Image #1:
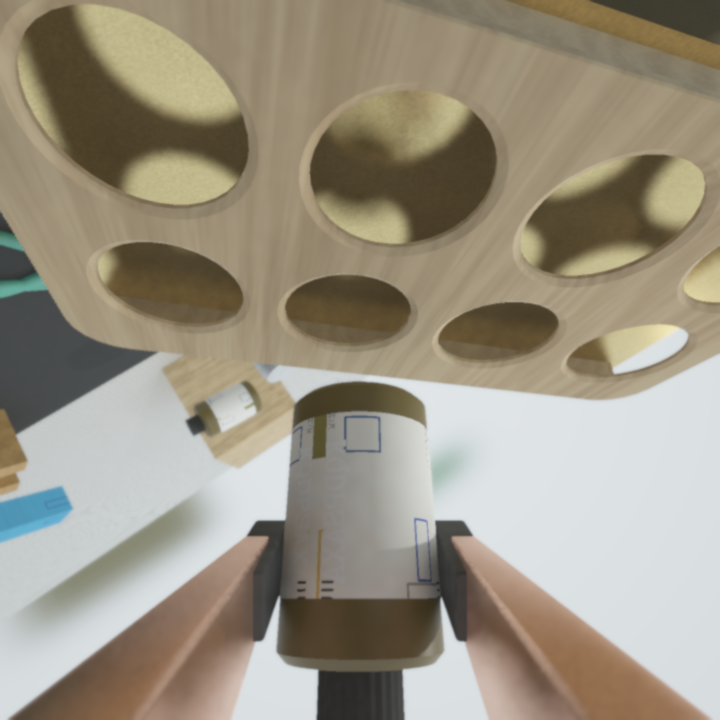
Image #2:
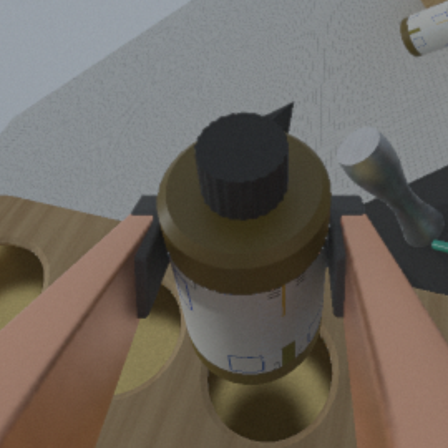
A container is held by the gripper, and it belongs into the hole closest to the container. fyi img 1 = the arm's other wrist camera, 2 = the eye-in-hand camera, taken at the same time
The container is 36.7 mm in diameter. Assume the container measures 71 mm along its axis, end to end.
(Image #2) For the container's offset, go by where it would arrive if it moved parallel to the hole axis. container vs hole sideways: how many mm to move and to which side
3 mm, right
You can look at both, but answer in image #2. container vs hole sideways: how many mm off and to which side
3 mm, left
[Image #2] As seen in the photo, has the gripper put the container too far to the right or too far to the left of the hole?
It has put it too far to the left.
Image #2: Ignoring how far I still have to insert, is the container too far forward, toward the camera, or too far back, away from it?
It's too far back.
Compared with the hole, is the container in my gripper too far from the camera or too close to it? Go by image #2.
It's too far from the camera.
